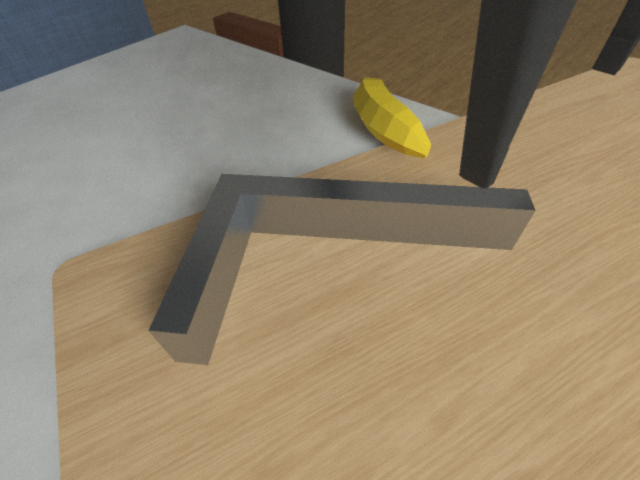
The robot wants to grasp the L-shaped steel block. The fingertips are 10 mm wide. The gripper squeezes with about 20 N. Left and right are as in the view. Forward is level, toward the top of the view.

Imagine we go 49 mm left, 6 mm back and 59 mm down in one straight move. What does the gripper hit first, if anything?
Nothing
